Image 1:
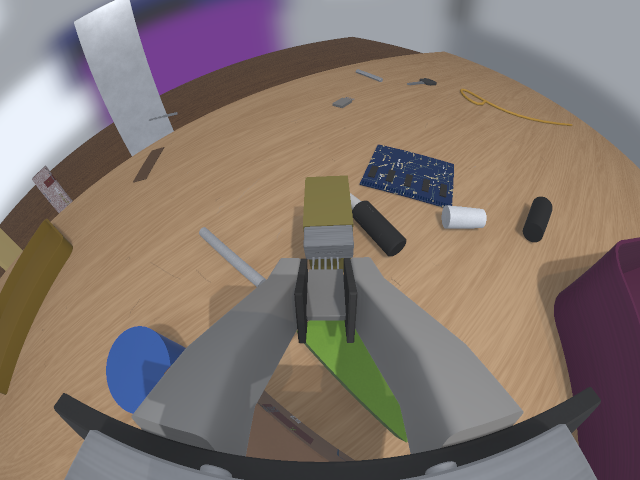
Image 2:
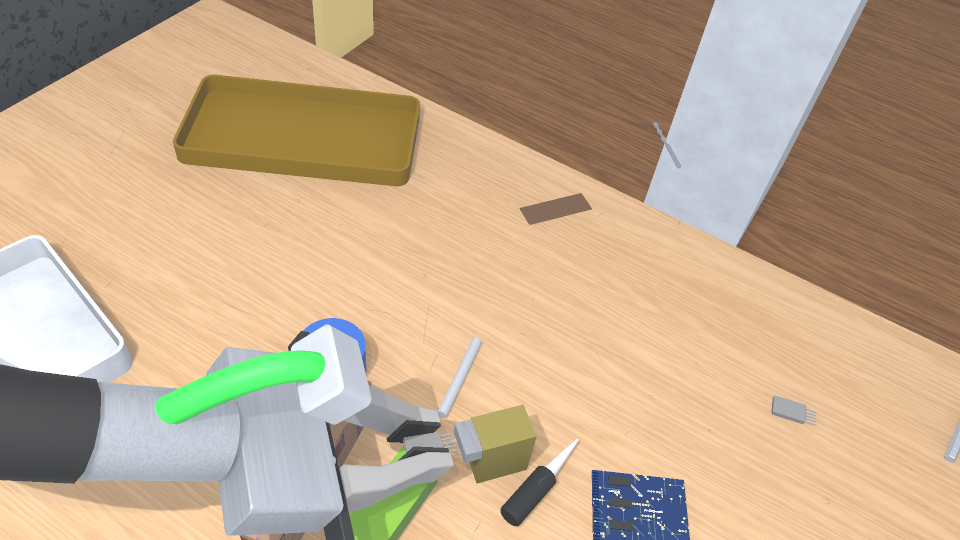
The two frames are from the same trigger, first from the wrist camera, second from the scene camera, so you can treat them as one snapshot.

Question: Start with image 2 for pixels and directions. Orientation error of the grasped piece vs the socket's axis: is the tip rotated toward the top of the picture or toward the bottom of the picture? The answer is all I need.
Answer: down
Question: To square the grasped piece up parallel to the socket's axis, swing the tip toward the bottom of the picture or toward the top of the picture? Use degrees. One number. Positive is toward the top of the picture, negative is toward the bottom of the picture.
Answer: 4.9
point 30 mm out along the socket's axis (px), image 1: [331, 319]
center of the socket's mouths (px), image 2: [459, 443]
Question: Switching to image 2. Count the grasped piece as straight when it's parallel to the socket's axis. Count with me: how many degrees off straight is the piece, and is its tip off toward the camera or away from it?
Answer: 9.8 degrees, away from the camera.
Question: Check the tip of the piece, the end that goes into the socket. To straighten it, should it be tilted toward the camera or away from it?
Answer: Toward the camera
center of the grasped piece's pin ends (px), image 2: [454, 441]
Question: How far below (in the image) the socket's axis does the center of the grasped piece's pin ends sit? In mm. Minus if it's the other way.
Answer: -1
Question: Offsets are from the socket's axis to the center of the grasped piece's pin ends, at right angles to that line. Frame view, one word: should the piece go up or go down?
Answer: down
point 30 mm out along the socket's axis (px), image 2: [408, 456]
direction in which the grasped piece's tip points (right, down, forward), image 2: [0.91, -0.06, 0.41]
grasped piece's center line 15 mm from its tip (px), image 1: [325, 286]
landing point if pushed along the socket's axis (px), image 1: [325, 252]
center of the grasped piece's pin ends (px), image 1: [325, 257]
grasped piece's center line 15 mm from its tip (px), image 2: [430, 445]
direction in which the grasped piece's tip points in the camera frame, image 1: [-0.02, -0.69, 0.73]
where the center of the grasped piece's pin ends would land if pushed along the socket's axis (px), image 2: [458, 440]
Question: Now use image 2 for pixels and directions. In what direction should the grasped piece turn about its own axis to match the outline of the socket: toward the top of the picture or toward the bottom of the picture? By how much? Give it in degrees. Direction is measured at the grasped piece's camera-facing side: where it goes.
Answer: 2.5° up
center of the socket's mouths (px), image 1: [329, 252]
